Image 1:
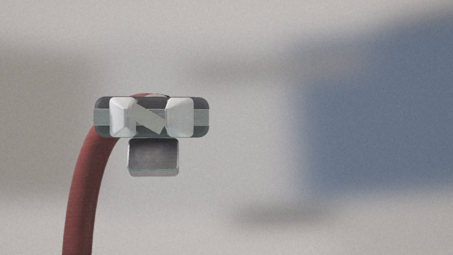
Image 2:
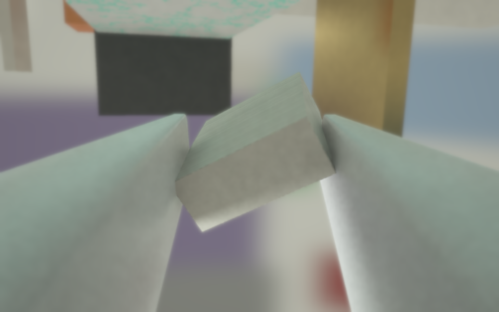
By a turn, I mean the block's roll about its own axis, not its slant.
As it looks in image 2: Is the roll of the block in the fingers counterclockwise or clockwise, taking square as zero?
counterclockwise
